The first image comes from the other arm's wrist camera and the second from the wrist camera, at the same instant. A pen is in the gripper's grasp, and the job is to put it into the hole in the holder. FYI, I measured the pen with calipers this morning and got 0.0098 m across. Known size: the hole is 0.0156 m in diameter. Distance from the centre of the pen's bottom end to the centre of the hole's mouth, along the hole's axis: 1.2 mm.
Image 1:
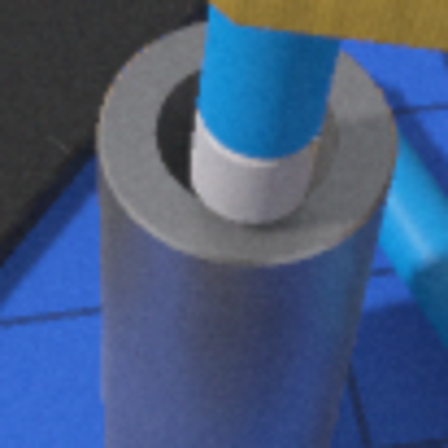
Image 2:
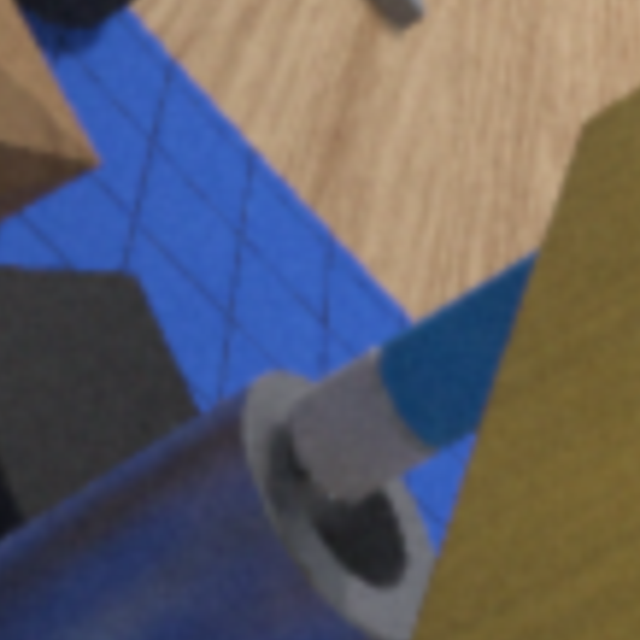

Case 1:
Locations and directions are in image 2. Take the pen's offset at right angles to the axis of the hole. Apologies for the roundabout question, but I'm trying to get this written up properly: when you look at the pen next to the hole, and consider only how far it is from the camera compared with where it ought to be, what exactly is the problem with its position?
It's too close to the camera

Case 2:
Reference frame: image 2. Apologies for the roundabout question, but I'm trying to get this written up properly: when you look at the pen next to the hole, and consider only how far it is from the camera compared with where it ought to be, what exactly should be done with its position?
Move it farther from the camera

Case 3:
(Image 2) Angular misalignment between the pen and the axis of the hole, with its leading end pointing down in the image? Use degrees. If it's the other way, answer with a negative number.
0

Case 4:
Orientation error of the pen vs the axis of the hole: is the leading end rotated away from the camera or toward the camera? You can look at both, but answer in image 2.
Away
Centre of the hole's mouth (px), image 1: (247, 133)
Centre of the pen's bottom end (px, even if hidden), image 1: (249, 178)
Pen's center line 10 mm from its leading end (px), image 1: (261, 107)
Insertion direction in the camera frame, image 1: [0.00, 0.55, 0.84]
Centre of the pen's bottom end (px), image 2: (319, 452)
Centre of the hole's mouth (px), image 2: (348, 504)
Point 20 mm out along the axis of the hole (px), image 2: (546, 388)
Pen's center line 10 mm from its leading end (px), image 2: (415, 395)
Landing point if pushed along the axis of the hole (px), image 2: (308, 458)
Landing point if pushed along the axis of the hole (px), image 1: (248, 186)
